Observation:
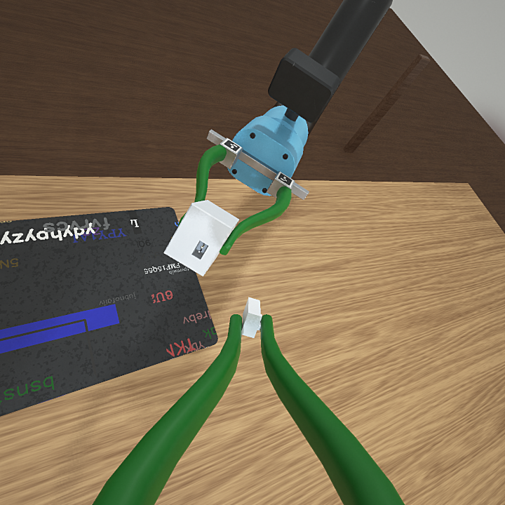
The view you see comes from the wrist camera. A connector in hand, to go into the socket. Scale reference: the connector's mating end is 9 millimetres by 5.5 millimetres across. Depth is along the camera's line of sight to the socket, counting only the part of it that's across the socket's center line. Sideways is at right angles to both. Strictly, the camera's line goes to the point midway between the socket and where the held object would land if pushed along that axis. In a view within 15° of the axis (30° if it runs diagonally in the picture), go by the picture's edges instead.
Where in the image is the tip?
(251, 306)

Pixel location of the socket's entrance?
(200, 250)

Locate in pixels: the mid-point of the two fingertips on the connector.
(251, 322)

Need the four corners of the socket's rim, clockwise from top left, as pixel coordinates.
(199, 240), (208, 245), (200, 259), (191, 254)

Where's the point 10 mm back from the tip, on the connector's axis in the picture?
(251, 317)

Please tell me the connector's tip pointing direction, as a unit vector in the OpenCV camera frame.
[0.00, -0.28, 0.96]

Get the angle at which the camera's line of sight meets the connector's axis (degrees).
26

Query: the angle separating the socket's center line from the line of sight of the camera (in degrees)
16

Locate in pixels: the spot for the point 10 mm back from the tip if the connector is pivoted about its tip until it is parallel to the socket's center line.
(250, 315)

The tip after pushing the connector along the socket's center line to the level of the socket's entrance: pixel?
(253, 287)

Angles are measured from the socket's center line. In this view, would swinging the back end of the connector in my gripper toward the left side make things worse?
No

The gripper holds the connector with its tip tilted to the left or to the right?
The tip is tilted to the left.

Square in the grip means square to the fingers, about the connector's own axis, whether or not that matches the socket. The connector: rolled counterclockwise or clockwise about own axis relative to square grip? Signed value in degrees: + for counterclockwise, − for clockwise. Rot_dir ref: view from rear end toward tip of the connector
-18

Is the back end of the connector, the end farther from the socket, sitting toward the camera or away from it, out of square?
Away from it

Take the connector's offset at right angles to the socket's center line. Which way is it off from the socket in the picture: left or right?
Right

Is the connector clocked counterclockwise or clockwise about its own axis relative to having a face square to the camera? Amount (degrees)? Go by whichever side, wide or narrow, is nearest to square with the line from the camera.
18° clockwise

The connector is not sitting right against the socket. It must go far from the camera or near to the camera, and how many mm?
Near to the camera, by 6.3 mm.

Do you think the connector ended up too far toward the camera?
No

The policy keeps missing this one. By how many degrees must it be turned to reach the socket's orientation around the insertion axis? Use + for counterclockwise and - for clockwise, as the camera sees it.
-13°

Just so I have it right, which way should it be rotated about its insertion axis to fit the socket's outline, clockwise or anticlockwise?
Clockwise
